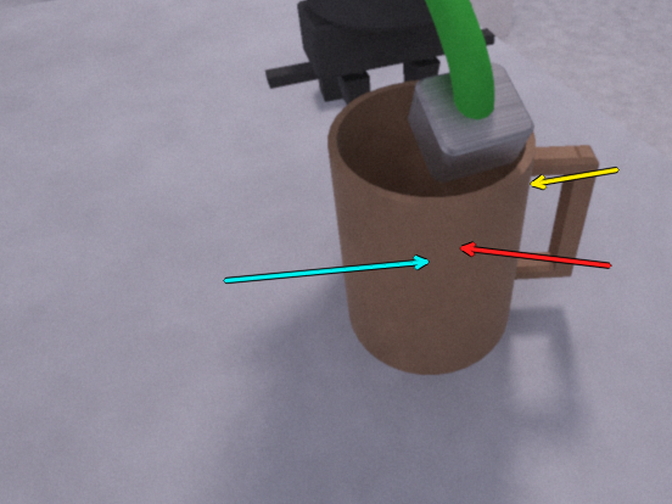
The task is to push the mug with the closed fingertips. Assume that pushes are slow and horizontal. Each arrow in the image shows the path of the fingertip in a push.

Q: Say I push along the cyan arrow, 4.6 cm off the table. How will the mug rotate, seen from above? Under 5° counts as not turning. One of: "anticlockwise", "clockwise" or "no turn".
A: anticlockwise
